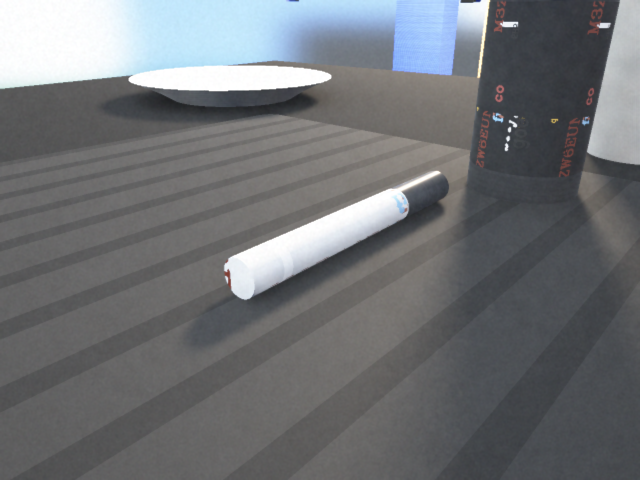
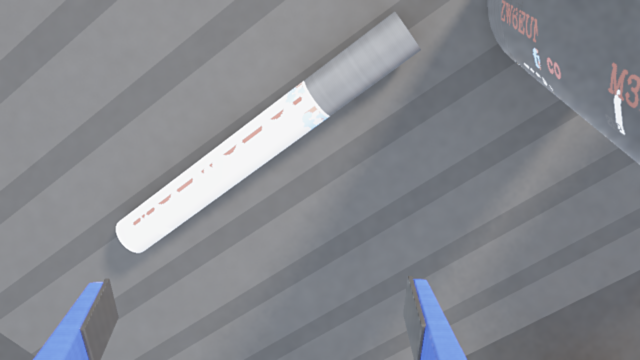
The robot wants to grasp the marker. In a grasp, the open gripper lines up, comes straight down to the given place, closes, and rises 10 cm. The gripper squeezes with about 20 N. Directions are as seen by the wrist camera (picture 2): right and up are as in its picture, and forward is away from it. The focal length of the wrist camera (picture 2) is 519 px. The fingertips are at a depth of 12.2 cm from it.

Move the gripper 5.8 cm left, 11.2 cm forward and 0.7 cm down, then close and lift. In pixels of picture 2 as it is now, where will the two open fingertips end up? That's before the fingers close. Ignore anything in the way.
(82, 256) and (235, 255)

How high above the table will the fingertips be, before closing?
0.2 cm

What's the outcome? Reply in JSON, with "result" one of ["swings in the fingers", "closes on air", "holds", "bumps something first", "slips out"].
{"result": "closes on air"}
